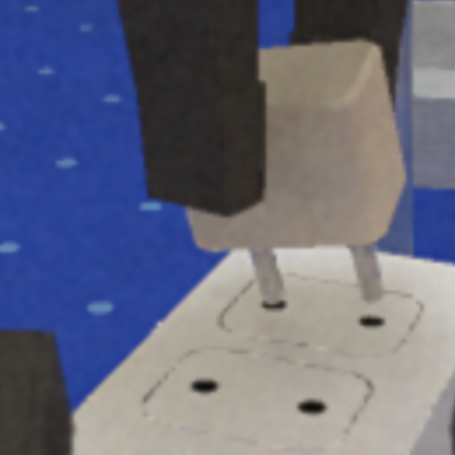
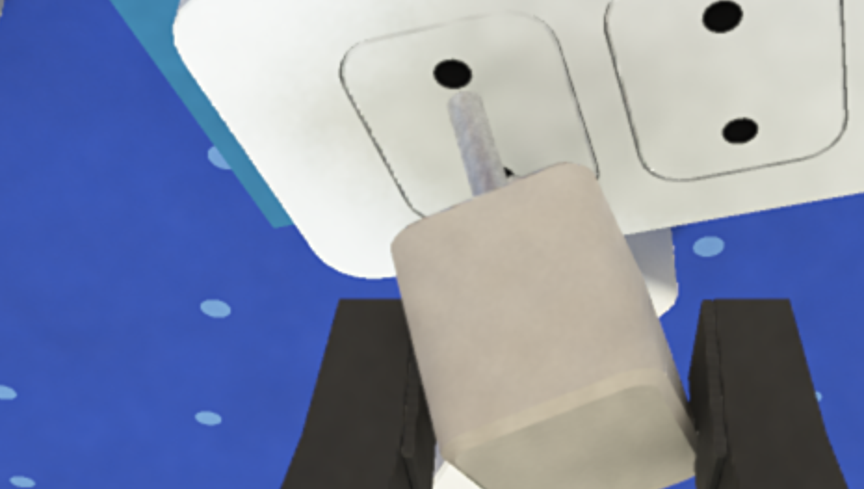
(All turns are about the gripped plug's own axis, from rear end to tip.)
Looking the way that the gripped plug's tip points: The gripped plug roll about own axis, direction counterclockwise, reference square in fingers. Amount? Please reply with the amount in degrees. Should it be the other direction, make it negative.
16

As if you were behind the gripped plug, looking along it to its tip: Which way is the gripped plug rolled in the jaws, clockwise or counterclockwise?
counterclockwise

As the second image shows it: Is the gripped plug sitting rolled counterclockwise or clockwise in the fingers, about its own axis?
counterclockwise

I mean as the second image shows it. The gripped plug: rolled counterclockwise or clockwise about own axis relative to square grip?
counterclockwise

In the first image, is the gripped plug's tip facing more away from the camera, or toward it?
away
